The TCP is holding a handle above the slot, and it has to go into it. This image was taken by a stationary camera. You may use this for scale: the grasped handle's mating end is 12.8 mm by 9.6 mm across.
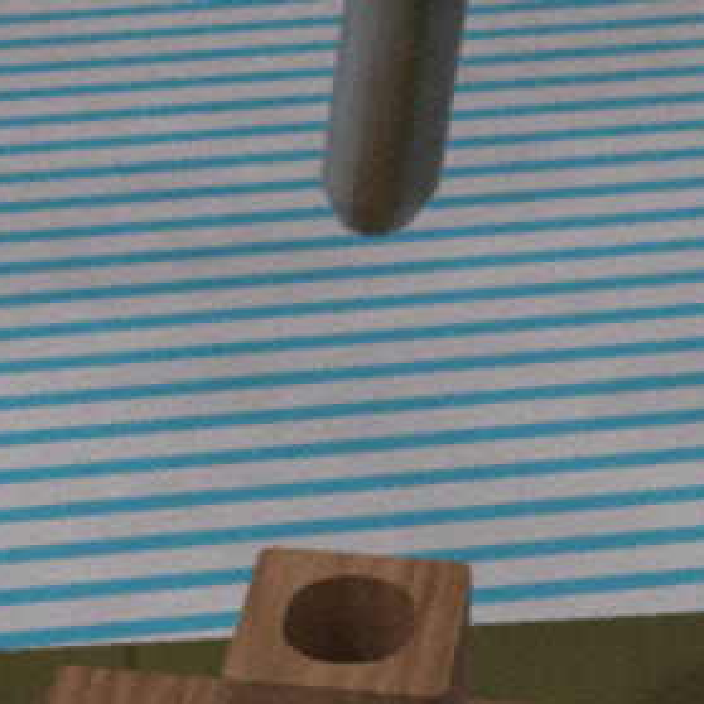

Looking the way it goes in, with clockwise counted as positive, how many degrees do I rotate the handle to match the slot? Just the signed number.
-32
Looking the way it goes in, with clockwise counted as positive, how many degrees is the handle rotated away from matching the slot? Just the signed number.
+32
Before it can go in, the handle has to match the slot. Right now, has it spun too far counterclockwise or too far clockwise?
clockwise
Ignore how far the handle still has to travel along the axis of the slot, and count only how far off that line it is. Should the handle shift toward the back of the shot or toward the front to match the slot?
Toward the front
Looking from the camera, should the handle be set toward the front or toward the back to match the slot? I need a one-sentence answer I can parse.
It should be set toward the front.
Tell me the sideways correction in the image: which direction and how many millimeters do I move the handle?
Left, 1.6 mm
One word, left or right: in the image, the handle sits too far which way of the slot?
right
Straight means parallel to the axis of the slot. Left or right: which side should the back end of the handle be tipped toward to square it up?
Left
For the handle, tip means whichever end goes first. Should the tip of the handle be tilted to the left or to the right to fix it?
The tip should be tilted to the right.
